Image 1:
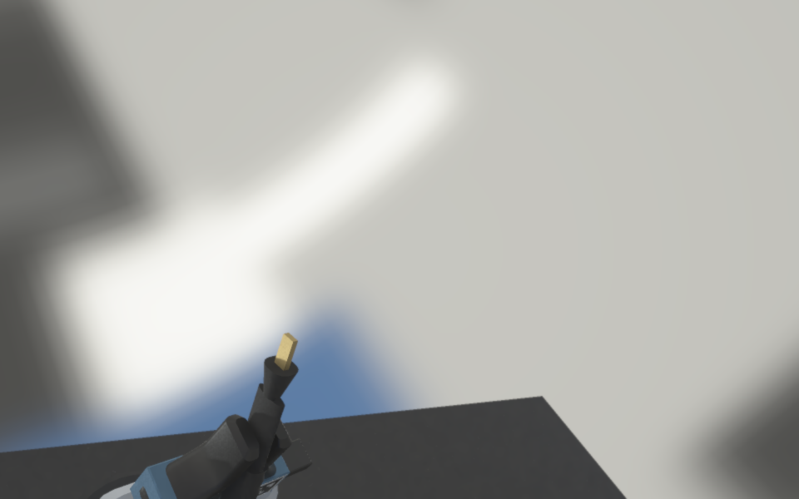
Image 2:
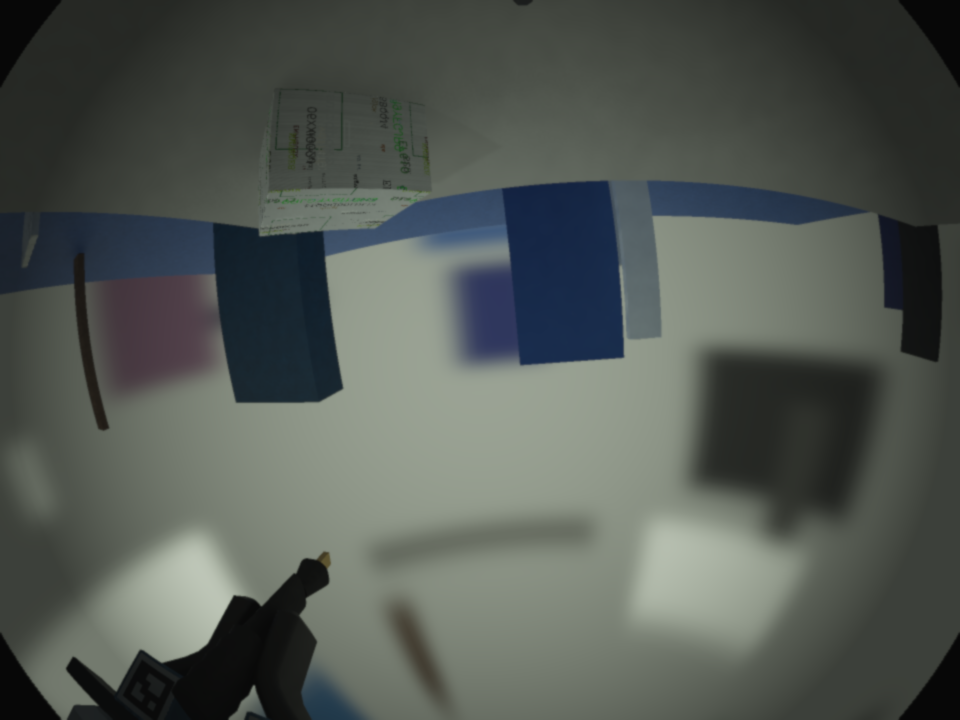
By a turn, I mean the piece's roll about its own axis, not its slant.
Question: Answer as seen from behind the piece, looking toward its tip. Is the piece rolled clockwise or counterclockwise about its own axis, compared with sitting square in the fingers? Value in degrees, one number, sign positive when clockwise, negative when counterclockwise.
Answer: 0
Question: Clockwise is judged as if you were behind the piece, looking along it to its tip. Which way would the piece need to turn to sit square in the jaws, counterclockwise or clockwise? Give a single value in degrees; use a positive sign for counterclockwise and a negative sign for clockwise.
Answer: 0
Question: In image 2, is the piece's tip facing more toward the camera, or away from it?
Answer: Away
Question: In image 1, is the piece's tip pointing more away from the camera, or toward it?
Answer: Toward
